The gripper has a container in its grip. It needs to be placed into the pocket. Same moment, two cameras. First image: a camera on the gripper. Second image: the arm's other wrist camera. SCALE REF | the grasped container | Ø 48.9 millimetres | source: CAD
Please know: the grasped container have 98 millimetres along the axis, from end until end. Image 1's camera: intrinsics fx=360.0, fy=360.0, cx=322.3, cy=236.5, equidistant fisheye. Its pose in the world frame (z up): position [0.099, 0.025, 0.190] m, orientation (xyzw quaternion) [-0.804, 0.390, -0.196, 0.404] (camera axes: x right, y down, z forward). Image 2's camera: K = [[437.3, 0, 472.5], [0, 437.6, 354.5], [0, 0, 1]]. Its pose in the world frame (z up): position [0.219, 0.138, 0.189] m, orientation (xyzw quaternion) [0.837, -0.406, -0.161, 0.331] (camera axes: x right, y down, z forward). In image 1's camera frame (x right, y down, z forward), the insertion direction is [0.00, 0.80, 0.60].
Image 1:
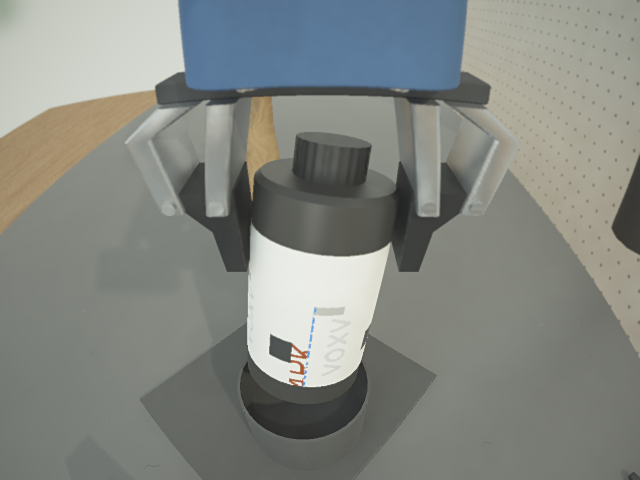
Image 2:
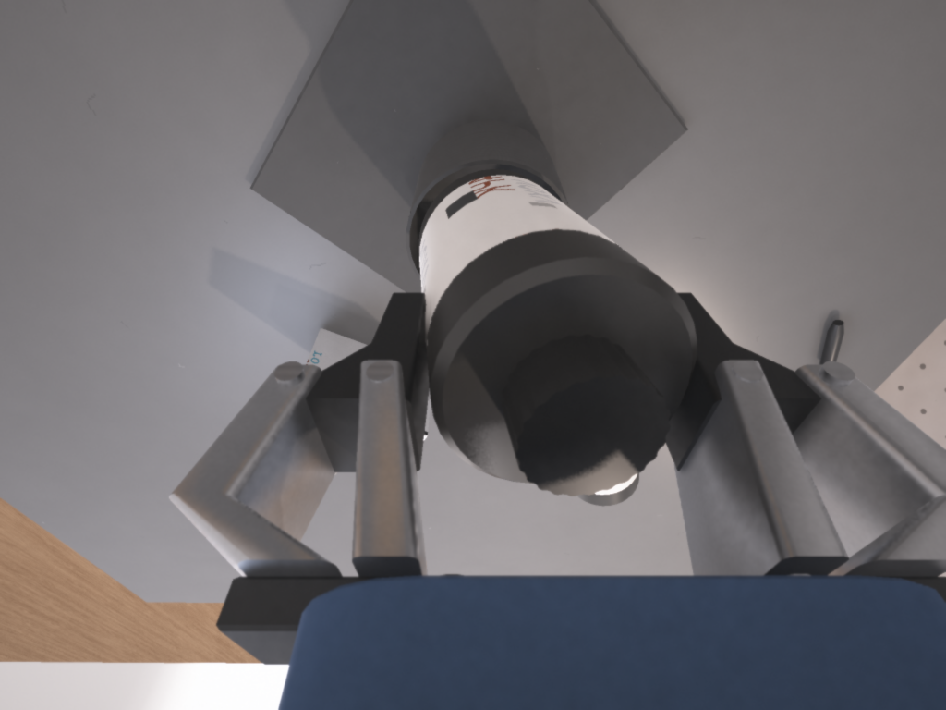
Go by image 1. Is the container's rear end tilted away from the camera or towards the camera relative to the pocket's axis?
away
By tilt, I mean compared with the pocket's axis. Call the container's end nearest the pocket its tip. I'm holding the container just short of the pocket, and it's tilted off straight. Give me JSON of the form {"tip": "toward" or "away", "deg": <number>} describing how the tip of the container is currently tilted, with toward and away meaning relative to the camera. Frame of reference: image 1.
{"tip": "toward", "deg": 11}
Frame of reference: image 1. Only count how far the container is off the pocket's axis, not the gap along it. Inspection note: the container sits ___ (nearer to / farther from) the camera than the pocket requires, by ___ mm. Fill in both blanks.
Farther from, 4.6 mm
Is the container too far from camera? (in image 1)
Yes
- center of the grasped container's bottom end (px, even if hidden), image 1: [302, 364]
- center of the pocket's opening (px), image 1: [303, 380]
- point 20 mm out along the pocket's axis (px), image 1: [301, 356]
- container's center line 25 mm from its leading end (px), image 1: [308, 321]
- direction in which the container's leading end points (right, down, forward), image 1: [-0.13, 0.90, 0.42]
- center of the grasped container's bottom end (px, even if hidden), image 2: [490, 244]
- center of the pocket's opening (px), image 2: [490, 246]
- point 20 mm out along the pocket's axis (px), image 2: [491, 277]
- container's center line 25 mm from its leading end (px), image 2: [504, 270]
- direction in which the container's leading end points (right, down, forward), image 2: [-0.13, -0.52, 0.84]
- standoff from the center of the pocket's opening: 7.1 mm
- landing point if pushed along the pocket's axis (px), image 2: [489, 234]
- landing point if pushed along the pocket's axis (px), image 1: [303, 372]
